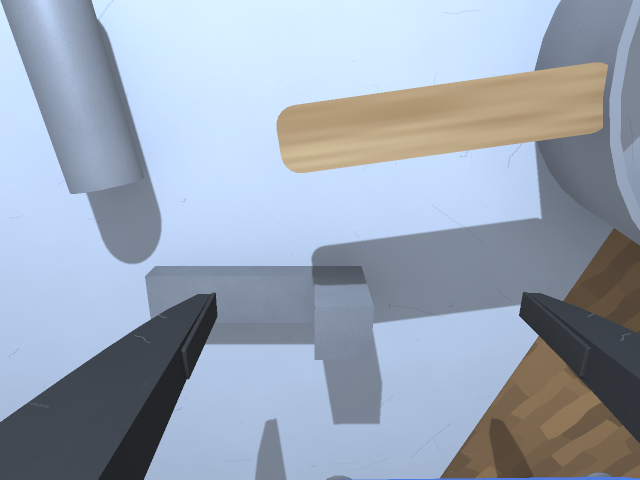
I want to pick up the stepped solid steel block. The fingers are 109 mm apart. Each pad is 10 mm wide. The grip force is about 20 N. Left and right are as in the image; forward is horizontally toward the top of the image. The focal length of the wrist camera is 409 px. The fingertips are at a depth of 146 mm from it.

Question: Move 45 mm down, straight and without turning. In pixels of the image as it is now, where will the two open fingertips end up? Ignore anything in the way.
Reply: (238, 259) and (473, 259)

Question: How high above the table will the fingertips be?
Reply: 25 mm

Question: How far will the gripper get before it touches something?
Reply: All the way
